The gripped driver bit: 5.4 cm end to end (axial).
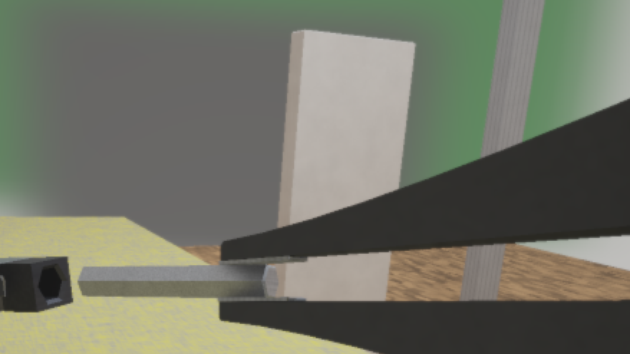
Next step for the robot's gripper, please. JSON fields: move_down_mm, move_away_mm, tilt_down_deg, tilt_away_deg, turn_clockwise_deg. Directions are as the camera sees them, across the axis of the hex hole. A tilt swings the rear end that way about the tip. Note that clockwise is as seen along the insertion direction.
{"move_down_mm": 0.6, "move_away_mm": -2.8, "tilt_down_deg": 0, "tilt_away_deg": 0, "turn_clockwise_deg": -12}
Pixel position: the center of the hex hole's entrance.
[52, 283]
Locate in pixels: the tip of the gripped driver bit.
[86, 281]
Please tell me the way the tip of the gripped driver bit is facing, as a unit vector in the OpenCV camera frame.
[-0.89, -0.03, 0.45]
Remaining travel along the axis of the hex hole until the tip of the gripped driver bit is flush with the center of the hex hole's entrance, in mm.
9.1 mm
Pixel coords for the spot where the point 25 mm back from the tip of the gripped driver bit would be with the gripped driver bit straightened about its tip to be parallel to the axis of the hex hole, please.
[166, 281]
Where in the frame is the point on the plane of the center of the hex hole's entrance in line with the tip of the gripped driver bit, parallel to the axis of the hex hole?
[60, 281]
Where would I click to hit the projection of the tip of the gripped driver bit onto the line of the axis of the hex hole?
[79, 283]
